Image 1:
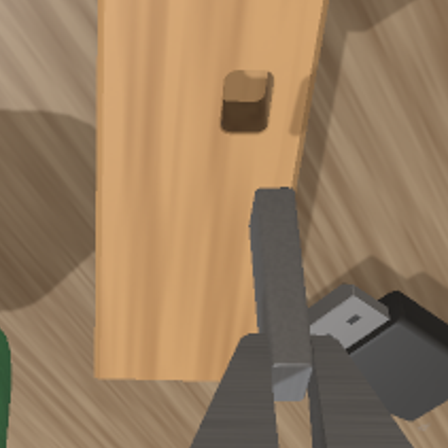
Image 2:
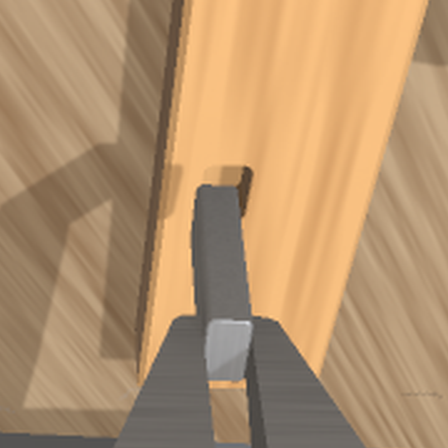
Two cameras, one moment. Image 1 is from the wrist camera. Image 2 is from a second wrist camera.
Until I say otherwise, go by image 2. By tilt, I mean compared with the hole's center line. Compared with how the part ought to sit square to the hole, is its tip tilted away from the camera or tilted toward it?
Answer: Away from the camera
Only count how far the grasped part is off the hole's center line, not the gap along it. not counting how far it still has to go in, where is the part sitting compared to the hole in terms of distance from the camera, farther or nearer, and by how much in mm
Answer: nearer, 8.2 mm
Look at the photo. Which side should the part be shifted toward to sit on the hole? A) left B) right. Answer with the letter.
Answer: B
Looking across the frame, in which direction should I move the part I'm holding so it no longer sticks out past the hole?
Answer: To the right.
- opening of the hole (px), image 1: (247, 103)
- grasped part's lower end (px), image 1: (271, 208)
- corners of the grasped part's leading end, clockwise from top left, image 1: (255, 186), (295, 186), (285, 228), (247, 228)
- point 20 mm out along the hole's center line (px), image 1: (255, 204)
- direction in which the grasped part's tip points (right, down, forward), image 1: [0.00, -0.87, 0.49]
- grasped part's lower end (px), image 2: (213, 213)
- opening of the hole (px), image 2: (225, 194)
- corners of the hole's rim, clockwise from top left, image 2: (206, 166), (254, 167), (243, 222), (197, 221)
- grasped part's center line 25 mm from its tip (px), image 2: (224, 340)
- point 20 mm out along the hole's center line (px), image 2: (236, 302)
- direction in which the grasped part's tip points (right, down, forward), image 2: [0.06, -0.68, 0.73]
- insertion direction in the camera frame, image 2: [0.03, -0.79, 0.62]
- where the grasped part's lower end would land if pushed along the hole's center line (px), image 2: (207, 150)
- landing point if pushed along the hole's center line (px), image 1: (265, 149)
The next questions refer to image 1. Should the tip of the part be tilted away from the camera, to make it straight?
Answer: Yes
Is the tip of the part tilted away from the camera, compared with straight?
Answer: No
